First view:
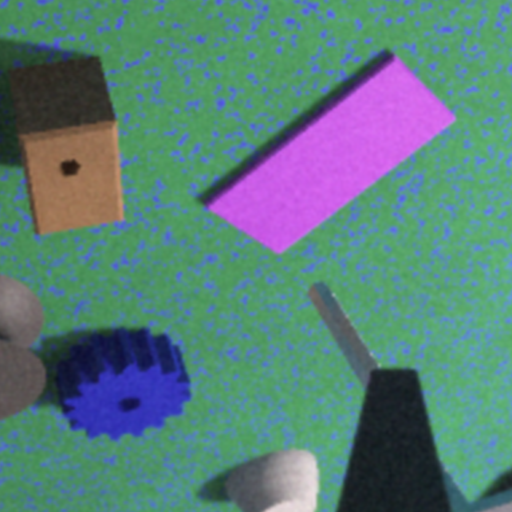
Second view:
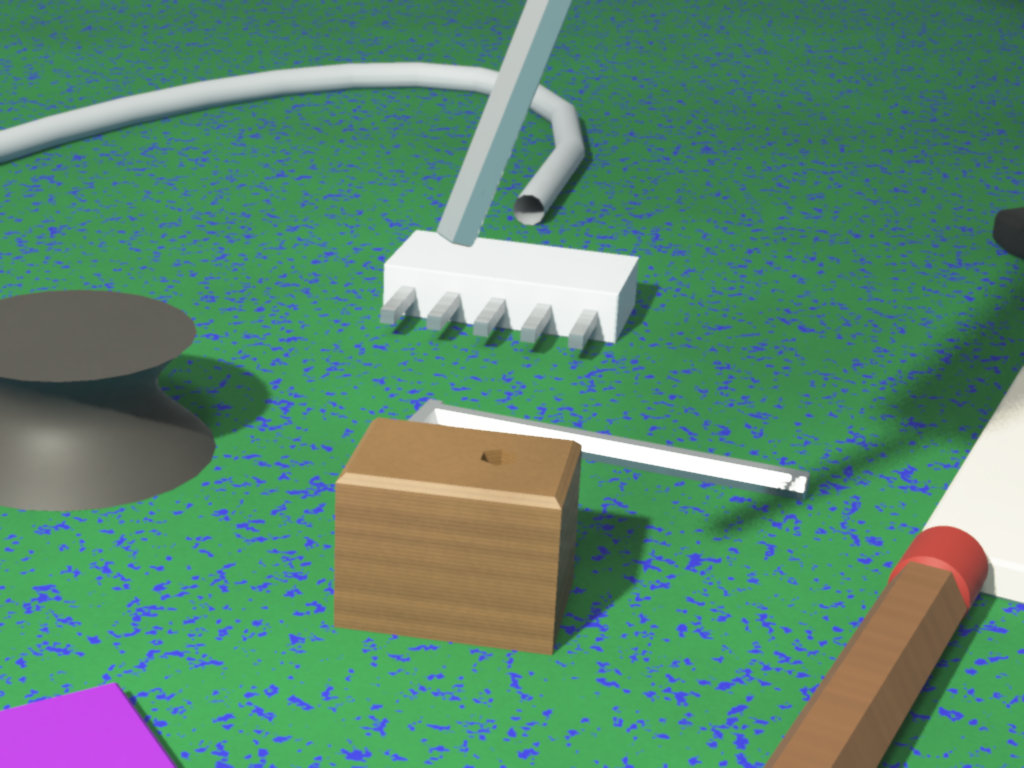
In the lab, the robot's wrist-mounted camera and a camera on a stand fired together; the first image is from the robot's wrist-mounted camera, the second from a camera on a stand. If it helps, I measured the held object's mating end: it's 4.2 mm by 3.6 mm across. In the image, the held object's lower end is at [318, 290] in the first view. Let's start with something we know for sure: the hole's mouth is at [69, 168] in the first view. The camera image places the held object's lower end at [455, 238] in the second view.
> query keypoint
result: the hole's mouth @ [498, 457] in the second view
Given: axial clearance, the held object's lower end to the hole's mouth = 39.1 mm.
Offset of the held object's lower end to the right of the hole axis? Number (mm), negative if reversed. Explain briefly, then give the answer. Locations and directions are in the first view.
Leading end at [318, 290], hole at [69, 168]
Gap along the axis ≈ 39.1 mm
Pushed straight in, it lands at [252, 136]
Its miss has a component of 185.3 px to the right
Scale that way ≈ 5.25 px/mm
Offset = 185.3 / 5.25 = 35.3 mm
So: 35.3
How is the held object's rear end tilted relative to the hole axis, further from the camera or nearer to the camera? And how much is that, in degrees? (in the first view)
Nearer, 18 degrees
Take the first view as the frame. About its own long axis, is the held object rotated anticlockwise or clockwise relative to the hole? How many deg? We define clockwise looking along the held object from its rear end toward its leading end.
0 degrees
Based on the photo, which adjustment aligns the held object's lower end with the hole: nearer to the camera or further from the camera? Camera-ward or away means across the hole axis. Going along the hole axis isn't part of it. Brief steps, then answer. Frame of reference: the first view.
The first view: leading end at [318, 290], hole at [69, 168]
The second view: leading end at [455, 238], hole at [498, 457]
Let g be the gap along the axis, d the offset away from the first view's camera, and s the offset to the right in the first view
s ≈ 35.3 mm
In the first view it looks 28.9 mm out along the axis: 0.7 g + 0.71 d - 0.09 s = 28.9
In the second view it looks -5.1 mm across the axis (right is positive): -1.0 d + 0.05 s = -5.1
Solving: g = 38.9 mm, d = 6.9 mm
So: Nearer
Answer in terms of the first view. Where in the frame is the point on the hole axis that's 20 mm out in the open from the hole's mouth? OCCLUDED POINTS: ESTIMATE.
[87, 247]
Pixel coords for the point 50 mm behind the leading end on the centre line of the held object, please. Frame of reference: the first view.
[440, 485]
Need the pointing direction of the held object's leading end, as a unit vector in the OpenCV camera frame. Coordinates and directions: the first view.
[-0.38, -0.34, 0.86]
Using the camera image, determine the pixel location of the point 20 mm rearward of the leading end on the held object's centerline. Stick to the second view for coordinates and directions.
[533, 41]
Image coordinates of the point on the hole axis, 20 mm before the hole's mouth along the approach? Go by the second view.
[506, 300]
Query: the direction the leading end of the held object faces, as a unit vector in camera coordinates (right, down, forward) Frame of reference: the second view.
[-0.36, 0.84, 0.40]
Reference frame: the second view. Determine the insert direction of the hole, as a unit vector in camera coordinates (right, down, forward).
[-0.05, 0.92, 0.39]
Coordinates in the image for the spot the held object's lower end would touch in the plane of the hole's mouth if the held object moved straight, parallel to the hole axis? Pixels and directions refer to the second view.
[441, 603]
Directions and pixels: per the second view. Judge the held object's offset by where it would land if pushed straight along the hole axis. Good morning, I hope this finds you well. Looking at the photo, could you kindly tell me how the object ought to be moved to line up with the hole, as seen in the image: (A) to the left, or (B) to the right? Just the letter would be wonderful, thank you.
B
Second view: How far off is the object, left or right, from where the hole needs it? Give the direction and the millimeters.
5.6 mm left
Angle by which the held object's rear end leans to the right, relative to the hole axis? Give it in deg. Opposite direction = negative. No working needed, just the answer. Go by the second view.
18
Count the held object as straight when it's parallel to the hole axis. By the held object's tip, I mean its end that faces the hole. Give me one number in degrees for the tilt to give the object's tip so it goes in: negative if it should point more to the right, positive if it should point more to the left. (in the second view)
-18°
